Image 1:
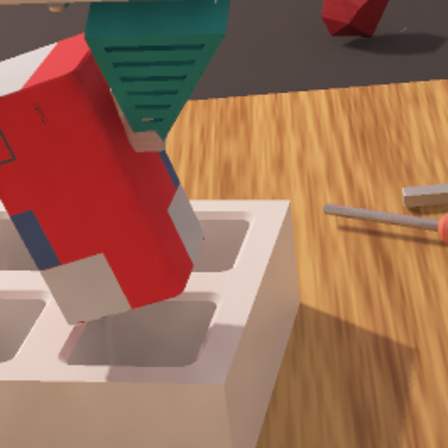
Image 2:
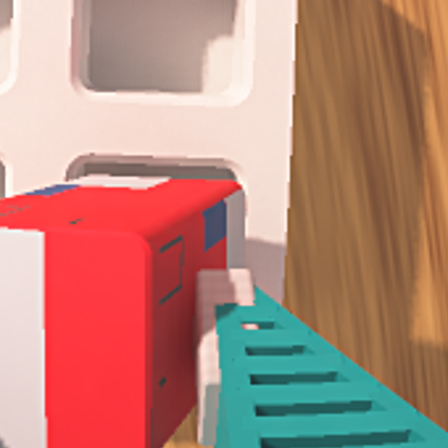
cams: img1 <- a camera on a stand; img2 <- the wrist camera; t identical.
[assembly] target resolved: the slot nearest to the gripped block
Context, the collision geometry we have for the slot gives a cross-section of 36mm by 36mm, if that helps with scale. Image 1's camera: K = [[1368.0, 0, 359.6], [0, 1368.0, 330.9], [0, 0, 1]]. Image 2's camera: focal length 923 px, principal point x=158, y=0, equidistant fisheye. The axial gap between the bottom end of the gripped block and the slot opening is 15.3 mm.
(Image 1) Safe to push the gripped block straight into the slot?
No. Swing the gripped block's rear end 16° to the right and 6° toward the viewer, pivoting on its tip. Move the gripped block 1.1 mm to the left and 0.8 mm away from the viewer. Then slide it straight in.

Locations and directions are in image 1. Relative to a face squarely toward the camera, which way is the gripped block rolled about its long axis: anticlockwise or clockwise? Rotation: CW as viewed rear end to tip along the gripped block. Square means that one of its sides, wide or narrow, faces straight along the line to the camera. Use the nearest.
Clockwise
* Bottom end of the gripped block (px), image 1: x=139, y=280
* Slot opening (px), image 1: x=142, y=327
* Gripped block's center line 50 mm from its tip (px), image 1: x=57, y=118
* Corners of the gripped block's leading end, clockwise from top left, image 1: x=100, y=266, x=205, y=235, x=182, y=295, x=68, y=327
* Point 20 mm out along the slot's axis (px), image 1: x=132, y=264
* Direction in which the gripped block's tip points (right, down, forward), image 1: [0.35, 0.81, 0.47]
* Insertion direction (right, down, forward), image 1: [0.06, 0.85, 0.53]
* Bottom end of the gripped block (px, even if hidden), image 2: x=160, y=262
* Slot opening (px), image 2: x=154, y=246
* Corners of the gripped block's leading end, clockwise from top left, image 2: x=83, y=177, x=243, y=184, x=240, y=347, x=83, y=333
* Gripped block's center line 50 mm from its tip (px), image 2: x=67, y=323
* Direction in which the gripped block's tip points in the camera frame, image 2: [0.28, 0.08, 0.96]
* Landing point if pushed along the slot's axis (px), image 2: x=159, y=248
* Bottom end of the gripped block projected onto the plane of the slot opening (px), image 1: x=147, y=327

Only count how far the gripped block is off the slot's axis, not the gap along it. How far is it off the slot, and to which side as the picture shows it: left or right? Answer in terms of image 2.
1.3 mm to the right

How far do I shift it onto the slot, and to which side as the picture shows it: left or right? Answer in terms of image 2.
1.3 mm to the left

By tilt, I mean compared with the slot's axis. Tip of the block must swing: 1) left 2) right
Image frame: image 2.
1

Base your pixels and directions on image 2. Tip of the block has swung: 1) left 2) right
2
